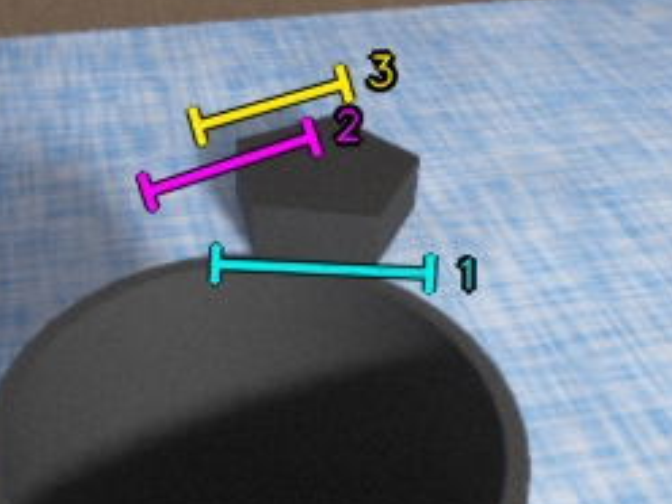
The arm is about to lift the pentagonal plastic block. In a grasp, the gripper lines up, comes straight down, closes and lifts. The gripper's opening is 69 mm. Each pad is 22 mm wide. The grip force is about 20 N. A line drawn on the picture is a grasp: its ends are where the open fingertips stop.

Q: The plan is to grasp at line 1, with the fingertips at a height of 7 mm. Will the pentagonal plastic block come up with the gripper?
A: No
